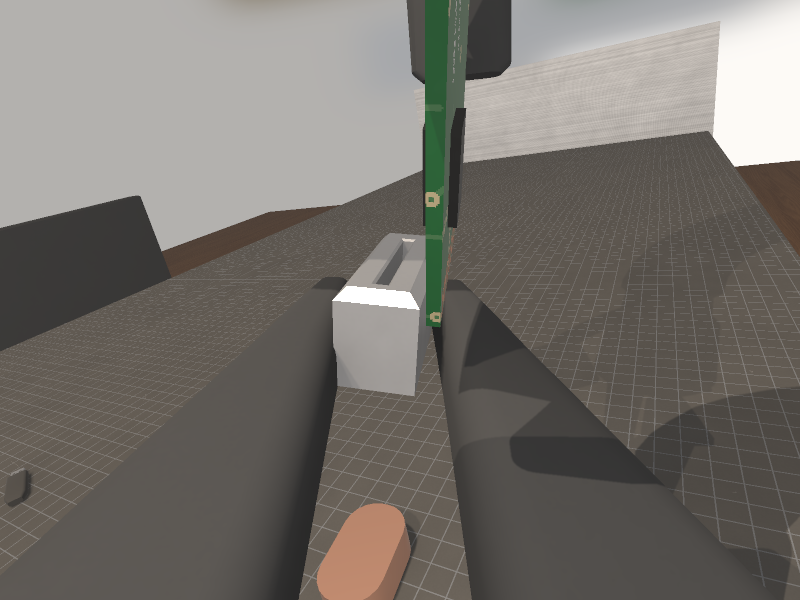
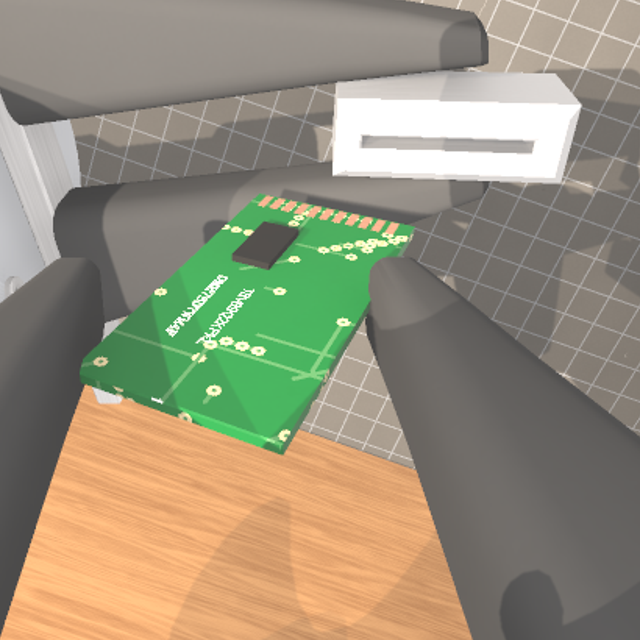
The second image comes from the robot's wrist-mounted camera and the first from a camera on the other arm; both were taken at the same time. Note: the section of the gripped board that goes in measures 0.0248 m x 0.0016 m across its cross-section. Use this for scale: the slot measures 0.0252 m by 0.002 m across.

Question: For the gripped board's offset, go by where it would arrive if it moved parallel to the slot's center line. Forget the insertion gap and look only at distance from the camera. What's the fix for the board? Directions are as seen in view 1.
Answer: Move it away from the camera.
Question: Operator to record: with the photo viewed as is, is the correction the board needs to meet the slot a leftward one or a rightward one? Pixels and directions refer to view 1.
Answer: Leftward
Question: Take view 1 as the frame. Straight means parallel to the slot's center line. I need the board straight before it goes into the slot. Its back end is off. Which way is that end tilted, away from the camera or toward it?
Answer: Toward the camera.
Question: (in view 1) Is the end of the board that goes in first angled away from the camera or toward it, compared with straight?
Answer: away
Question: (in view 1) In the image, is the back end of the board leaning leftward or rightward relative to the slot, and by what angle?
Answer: Leftward, 3°
